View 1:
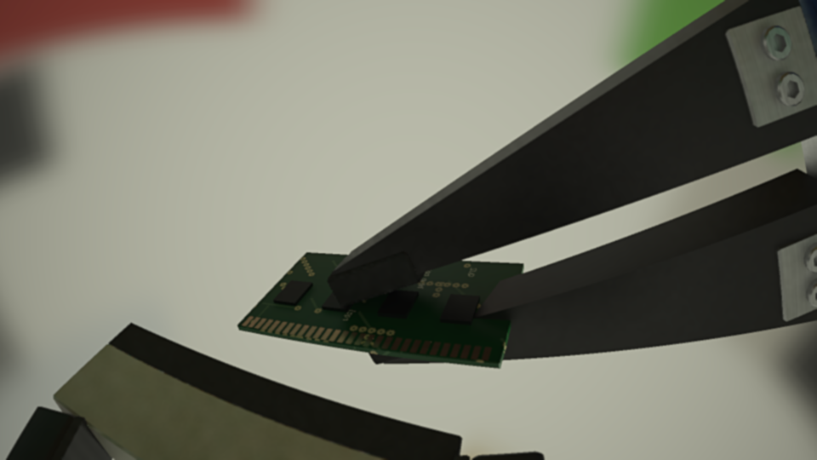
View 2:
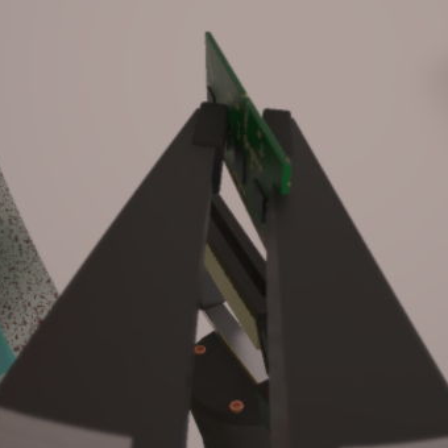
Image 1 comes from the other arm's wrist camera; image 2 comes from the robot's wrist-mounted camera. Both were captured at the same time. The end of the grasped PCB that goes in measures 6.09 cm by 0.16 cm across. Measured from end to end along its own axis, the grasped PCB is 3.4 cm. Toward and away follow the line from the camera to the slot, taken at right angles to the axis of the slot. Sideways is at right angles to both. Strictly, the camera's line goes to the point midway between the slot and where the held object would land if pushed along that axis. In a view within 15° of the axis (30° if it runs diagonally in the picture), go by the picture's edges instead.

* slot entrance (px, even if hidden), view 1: (266, 395)
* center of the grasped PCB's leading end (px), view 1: (350, 348)
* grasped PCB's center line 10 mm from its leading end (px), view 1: (369, 318)
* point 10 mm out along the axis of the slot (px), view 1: (293, 358)
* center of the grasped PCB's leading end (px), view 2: (238, 188)
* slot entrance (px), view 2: (219, 221)
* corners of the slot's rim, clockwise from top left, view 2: (178, 164), (187, 161), (274, 293), (263, 298)
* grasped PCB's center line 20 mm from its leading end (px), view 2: (238, 132)
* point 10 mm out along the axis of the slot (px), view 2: (218, 199)
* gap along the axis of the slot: 19.6 mm
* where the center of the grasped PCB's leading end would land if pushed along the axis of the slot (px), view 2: (239, 233)
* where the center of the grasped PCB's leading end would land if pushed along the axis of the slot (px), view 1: (304, 419)
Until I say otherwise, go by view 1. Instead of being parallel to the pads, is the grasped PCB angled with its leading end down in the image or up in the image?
down
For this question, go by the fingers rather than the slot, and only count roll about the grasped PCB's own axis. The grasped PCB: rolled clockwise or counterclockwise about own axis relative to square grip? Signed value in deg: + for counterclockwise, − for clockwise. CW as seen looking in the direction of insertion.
+20.4
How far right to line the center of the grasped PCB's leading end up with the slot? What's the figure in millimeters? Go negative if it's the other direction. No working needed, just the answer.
-7.9
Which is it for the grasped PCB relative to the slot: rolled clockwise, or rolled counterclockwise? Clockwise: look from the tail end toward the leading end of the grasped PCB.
clockwise
